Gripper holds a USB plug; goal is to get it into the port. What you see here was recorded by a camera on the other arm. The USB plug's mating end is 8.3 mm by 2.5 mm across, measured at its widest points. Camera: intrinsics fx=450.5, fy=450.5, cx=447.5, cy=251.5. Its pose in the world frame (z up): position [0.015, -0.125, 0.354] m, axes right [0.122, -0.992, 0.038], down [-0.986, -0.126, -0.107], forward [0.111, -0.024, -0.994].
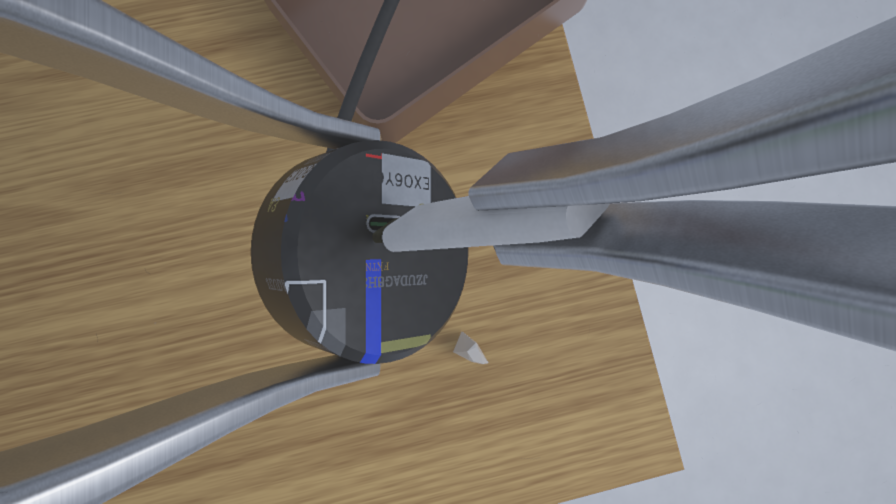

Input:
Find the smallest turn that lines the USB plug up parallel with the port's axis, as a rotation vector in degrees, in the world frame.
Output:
[0, -2, -1]
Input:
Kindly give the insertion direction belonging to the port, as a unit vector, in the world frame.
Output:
[0.00, 0.65, -0.76]
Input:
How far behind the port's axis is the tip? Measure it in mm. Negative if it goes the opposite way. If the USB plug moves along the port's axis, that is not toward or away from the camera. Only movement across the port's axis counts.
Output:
-1
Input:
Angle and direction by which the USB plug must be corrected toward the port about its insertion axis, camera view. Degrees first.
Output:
31° clockwise
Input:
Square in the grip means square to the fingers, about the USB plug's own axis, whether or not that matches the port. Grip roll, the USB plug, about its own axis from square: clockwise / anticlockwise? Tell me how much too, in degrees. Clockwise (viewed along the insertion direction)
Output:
6 degrees clockwise
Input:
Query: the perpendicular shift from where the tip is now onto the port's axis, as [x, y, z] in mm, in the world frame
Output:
[1.5, -0.3, -0.3]
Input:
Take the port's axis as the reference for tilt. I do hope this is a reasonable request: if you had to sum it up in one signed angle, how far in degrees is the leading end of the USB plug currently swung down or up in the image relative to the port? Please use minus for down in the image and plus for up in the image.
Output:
-2°
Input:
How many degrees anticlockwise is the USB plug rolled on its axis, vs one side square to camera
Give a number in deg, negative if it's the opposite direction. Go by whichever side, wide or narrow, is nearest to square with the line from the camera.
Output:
+23
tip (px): x=386, y=230
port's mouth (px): x=385, y=224
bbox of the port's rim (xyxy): [368, 216, 402, 231]
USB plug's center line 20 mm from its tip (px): x=450, y=222
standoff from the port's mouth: 1 mm
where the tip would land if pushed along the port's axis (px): x=383, y=230
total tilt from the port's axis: 2 degrees
